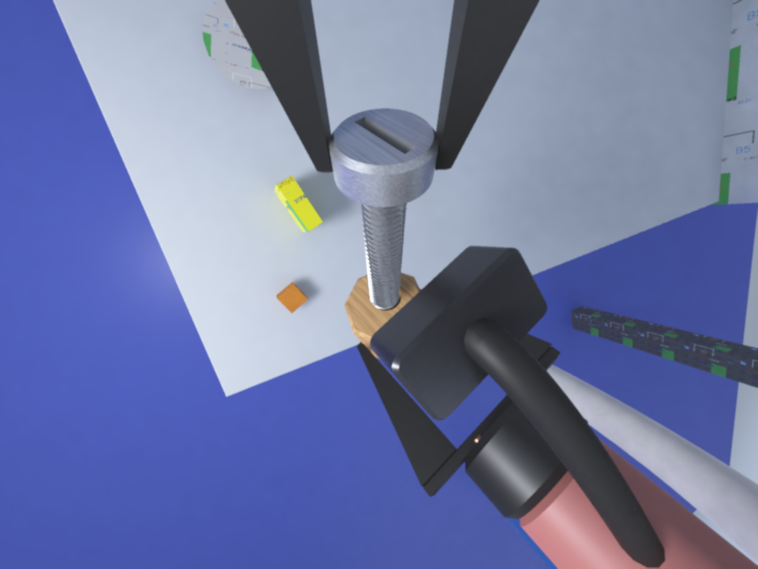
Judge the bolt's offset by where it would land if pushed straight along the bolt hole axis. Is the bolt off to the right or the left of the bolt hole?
It's off to the left.
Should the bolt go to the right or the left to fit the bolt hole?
It should go to the right.
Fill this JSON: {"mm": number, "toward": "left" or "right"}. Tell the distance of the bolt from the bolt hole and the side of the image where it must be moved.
{"mm": 1.7, "toward": "right"}
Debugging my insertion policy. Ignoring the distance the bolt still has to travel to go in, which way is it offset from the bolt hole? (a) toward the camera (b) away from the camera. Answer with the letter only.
a
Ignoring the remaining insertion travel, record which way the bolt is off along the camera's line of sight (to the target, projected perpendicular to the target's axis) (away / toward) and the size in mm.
Toward, 3.2 mm
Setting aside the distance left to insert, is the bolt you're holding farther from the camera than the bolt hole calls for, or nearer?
Nearer
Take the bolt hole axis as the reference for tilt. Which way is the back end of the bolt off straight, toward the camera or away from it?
Away from the camera, by 3°.
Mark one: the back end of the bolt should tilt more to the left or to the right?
left
